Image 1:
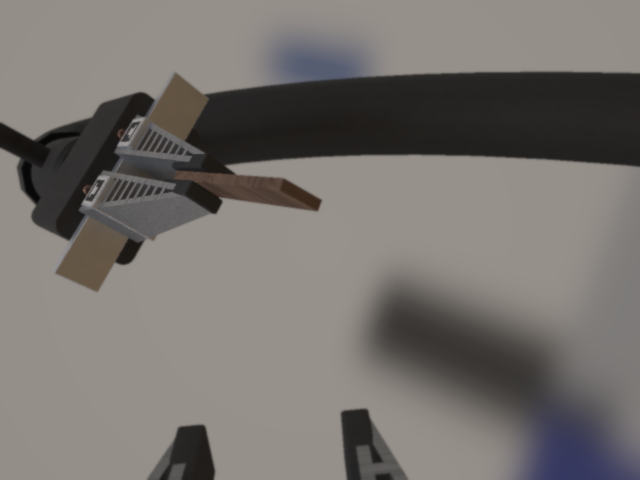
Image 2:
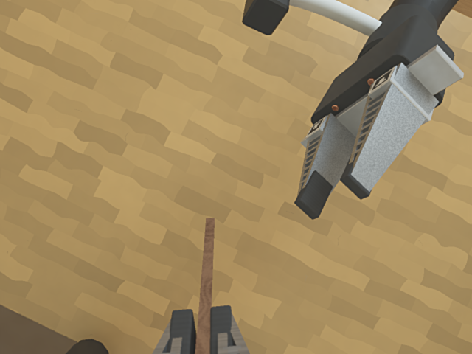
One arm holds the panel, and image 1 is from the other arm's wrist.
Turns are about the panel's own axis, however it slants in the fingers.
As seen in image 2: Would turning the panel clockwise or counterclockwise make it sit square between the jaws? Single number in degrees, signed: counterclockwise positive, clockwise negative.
7
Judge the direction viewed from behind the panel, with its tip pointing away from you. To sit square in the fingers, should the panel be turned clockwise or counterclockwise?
Counterclockwise
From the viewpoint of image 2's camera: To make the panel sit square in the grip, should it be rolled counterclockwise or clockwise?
Counterclockwise
